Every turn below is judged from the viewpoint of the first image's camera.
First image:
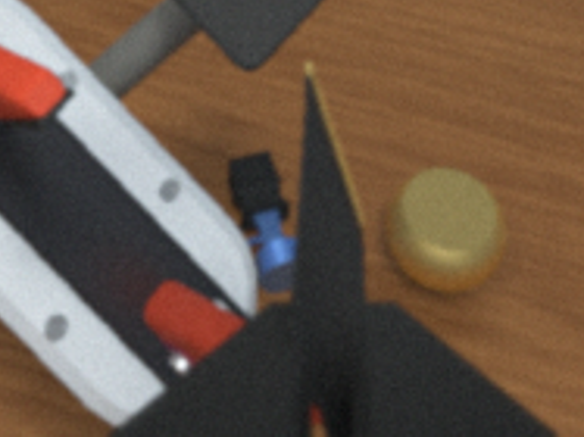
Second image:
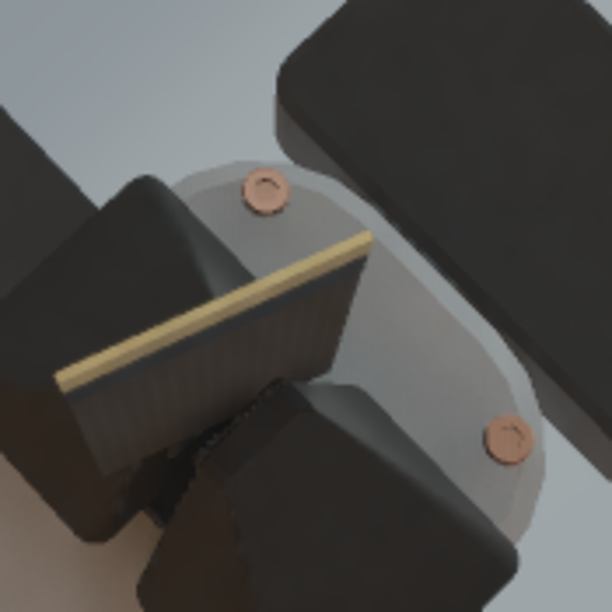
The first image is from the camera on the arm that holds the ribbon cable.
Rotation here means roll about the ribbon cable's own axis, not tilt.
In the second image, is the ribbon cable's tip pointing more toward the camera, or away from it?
toward

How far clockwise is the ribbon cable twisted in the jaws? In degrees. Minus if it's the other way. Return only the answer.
-19

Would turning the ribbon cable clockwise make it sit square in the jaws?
yes
